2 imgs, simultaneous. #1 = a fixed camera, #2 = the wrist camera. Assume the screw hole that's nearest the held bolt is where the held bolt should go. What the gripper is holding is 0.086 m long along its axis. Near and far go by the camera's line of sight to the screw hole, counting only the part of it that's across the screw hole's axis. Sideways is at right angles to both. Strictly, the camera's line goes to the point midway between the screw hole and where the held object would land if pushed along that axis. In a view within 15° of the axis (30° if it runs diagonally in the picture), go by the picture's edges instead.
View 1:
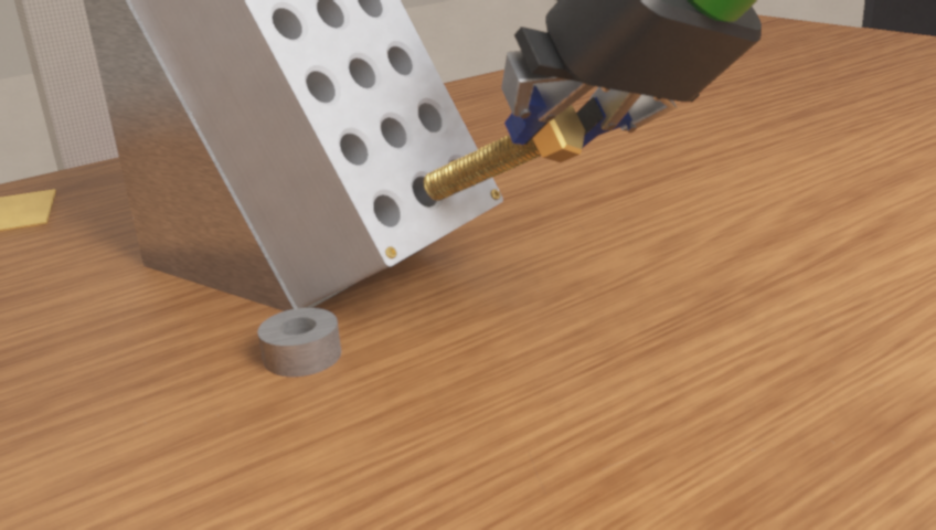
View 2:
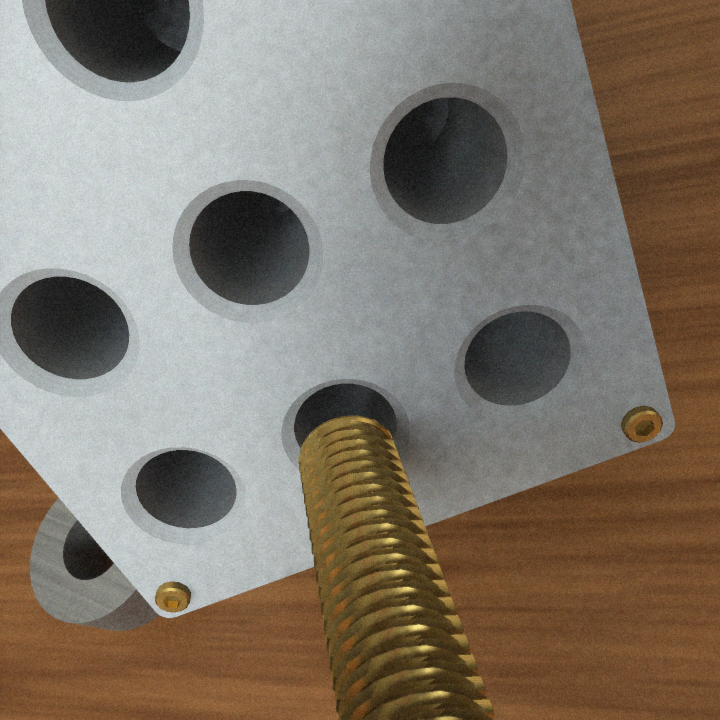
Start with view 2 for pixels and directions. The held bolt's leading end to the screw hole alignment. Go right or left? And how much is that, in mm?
right, 0.1 mm
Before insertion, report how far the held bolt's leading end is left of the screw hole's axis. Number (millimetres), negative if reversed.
0.1
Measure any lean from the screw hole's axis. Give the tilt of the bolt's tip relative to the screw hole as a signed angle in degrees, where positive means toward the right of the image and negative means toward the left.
-7°
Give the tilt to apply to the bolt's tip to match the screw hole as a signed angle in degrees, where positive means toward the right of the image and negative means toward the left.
+7°
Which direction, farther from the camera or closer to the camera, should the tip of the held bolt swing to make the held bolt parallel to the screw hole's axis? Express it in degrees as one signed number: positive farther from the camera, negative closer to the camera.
1
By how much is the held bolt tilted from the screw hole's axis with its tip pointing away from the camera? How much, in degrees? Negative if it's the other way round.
-1
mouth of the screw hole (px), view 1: (427,190)
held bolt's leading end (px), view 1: (433,187)
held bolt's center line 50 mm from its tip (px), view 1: (509,152)
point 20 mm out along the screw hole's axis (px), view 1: (452,176)
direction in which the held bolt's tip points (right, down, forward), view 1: [-0.75, 0.28, 0.60]
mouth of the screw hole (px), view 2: (346,434)
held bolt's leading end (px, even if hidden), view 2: (346,454)
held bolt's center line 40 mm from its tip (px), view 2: (404,675)
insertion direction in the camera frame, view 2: [-0.05, -0.47, 0.88]
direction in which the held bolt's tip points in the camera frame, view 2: [-0.17, -0.48, 0.86]
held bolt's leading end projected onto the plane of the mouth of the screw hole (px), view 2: (345,435)
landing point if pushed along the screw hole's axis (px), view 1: (427,190)
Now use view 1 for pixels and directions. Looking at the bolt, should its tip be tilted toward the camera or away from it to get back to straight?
away
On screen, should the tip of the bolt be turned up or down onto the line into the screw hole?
down
